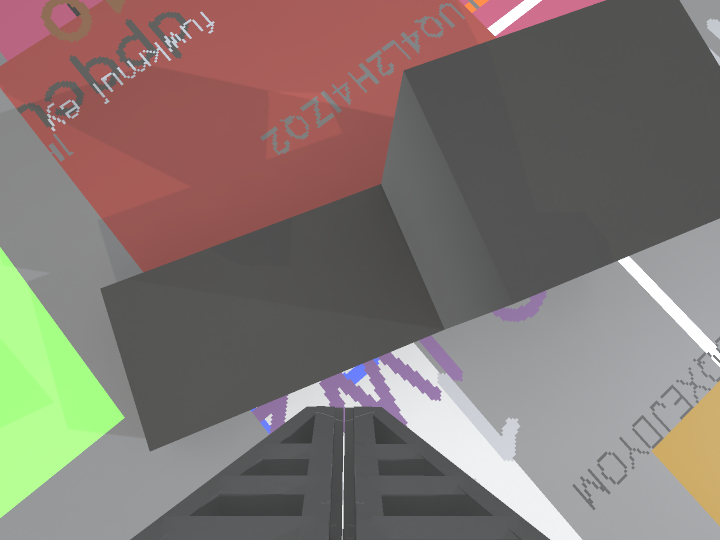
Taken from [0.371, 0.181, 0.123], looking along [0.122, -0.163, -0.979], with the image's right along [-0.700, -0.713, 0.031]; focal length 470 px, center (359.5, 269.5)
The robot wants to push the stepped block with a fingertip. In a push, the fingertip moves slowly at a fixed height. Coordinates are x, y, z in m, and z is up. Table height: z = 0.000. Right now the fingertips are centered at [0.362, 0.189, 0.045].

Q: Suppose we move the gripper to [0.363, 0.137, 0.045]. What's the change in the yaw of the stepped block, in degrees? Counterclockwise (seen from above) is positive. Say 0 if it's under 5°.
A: 21
